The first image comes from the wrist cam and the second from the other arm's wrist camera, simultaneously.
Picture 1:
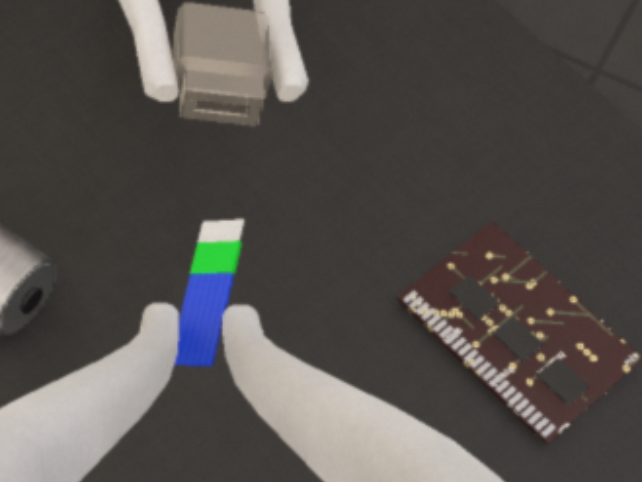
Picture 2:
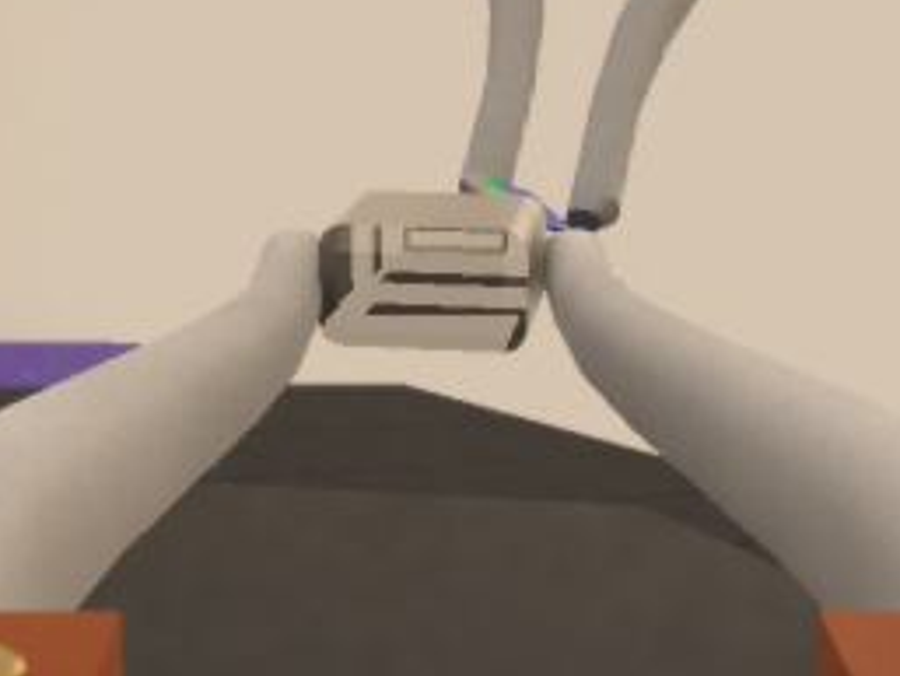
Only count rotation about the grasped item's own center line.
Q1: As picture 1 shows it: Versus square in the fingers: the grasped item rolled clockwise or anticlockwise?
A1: Anticlockwise
